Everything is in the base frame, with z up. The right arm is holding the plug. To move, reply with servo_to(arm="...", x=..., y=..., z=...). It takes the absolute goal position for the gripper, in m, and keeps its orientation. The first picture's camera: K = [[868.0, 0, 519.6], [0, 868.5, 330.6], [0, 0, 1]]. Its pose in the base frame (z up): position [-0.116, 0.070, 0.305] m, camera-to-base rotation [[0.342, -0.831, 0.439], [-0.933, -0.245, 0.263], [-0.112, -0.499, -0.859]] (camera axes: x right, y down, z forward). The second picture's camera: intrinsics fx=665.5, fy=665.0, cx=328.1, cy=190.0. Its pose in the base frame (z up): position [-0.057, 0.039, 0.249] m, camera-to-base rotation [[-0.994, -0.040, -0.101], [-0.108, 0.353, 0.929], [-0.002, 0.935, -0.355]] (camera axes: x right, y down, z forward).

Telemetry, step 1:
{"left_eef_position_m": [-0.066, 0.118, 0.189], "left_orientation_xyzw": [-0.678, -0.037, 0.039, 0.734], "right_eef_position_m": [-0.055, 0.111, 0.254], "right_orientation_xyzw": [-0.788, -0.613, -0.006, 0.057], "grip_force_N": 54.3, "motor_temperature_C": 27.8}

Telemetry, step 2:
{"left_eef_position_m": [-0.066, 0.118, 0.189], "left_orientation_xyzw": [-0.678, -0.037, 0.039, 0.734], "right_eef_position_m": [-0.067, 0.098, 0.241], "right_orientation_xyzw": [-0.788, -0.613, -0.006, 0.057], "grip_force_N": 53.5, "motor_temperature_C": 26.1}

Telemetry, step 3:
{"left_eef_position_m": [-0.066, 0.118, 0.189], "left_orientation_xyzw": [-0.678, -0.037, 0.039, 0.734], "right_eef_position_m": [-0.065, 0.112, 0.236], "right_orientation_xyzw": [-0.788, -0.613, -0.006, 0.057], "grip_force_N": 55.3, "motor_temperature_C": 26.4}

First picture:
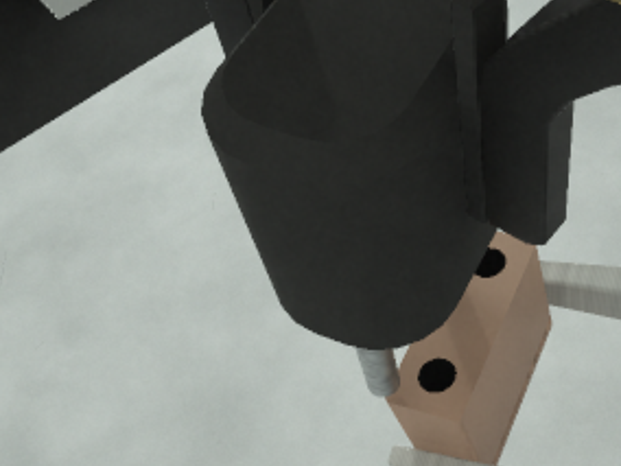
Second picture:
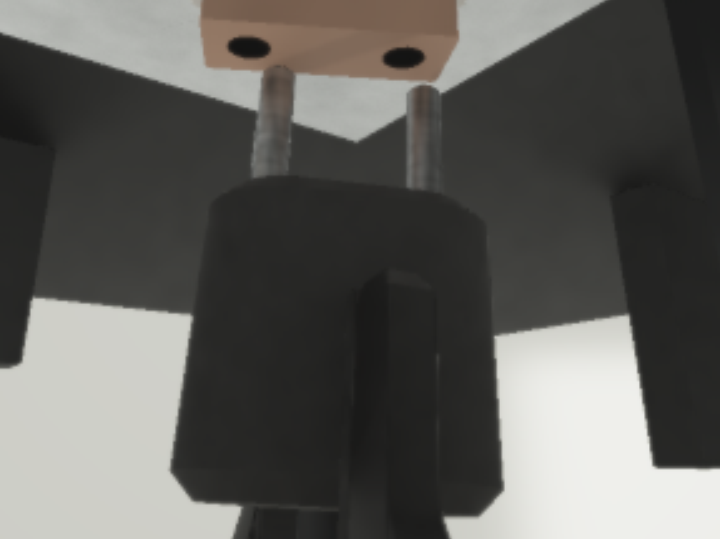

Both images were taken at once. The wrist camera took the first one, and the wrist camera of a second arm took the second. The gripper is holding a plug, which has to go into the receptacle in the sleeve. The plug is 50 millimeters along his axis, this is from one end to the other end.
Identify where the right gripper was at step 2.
[-0.067, 0.098, 0.241]

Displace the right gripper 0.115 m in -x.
servo_to(arm="right", x=-0.180, y=0.112, z=0.236)

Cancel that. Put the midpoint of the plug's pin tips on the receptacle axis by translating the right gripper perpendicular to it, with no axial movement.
servo_to(arm="right", x=-0.061, y=0.107, z=0.236)
